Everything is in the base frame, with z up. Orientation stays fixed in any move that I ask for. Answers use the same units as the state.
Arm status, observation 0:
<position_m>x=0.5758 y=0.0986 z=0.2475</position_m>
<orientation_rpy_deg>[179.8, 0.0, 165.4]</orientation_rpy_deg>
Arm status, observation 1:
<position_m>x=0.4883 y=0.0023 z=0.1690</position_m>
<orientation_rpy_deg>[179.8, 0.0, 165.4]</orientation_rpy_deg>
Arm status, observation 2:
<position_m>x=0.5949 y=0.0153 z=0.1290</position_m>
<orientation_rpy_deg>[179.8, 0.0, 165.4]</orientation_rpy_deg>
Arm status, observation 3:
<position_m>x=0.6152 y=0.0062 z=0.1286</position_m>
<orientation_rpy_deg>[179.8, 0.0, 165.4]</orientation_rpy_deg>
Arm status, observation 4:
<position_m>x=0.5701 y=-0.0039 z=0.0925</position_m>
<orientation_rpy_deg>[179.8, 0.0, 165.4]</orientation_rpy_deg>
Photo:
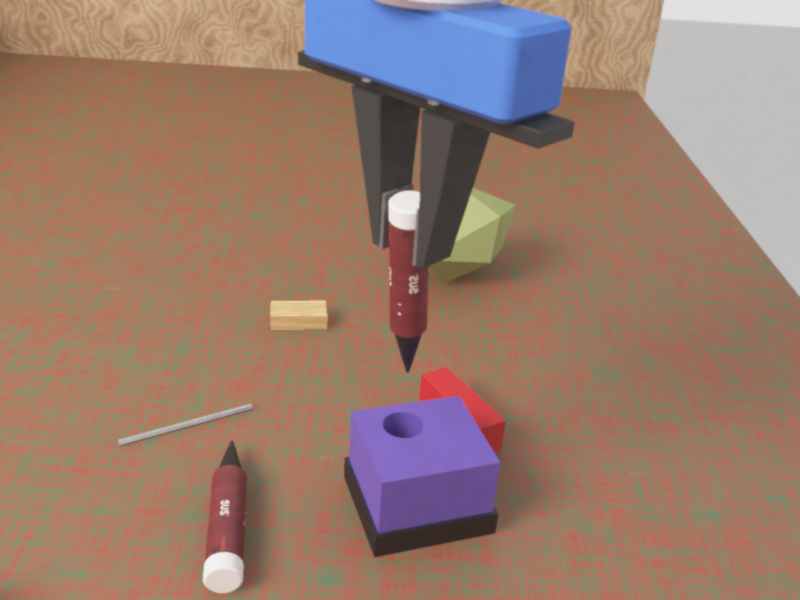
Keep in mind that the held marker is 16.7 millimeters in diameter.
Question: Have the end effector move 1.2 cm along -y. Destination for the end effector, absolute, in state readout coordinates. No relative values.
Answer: x=0.5701 y=-0.0159 z=0.0925

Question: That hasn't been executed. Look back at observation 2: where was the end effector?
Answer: x=0.5949 y=0.0153 z=0.1290

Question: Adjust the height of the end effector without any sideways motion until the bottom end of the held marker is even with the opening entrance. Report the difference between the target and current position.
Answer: x=0.0000 y=0.0000 z=-0.0296
